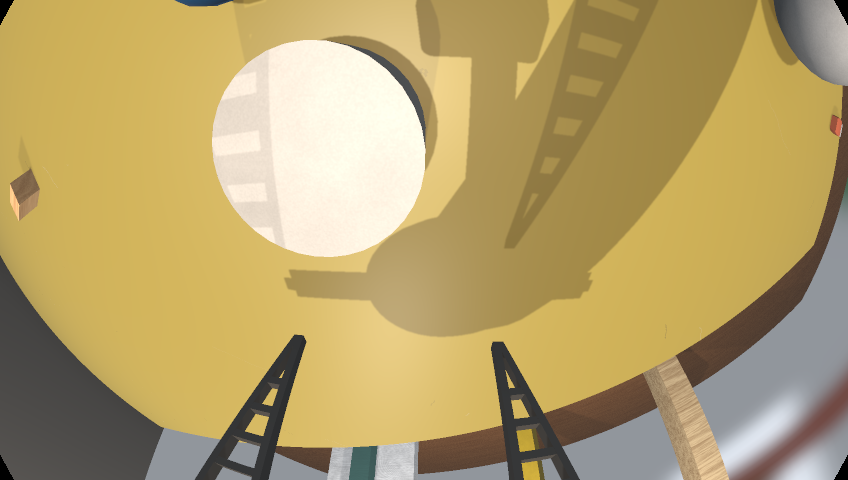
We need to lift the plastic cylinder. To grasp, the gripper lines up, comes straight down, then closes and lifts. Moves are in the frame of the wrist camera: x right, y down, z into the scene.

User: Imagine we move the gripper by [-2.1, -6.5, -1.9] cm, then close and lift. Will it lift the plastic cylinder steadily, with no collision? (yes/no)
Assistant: yes

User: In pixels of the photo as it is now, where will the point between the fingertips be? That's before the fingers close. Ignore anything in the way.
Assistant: [327, 171]

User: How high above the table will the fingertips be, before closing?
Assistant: 0.7 cm
